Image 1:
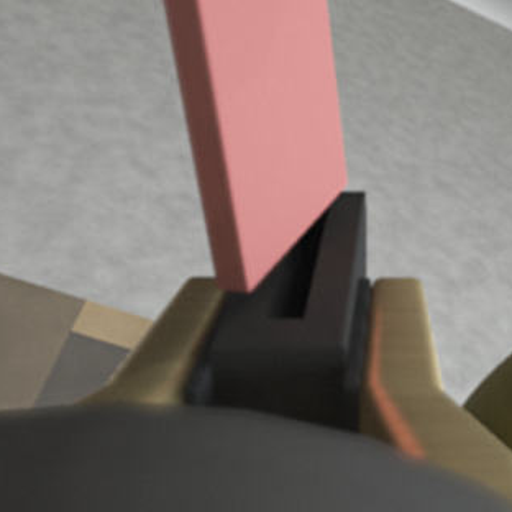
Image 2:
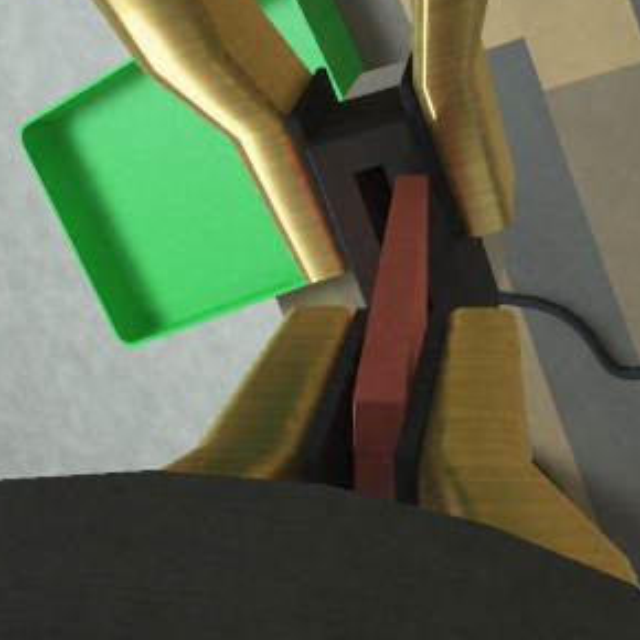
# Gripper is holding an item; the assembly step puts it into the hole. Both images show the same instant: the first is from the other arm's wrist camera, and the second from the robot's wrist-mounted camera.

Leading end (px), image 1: (290,231)
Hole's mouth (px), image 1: (302,253)
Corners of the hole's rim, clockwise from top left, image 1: (300,204), (330,204), (304,319), (265,319)
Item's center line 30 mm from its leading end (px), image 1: (259,21)
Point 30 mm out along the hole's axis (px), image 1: (293,45)
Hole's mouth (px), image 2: (401,263)
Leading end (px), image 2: (412,275)
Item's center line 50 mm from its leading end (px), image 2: (390,467)
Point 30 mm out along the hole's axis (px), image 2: (368,363)
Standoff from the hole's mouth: 2.9 mm
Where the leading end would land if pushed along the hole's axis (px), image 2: (414,266)
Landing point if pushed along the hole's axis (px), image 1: (291,249)

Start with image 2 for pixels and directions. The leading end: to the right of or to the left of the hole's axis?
Right

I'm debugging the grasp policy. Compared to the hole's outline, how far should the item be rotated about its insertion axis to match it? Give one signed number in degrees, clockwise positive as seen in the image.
-18°

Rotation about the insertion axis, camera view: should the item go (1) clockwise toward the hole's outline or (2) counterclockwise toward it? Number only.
2

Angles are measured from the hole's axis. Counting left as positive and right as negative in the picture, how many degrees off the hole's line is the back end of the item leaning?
-4°

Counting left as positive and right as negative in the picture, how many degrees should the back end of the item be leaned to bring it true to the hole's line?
4°

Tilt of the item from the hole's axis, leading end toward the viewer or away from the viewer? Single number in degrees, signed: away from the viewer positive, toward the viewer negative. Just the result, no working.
+3

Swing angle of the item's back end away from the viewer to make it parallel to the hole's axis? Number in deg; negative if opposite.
+3

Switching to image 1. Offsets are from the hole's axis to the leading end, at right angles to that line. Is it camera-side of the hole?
No.
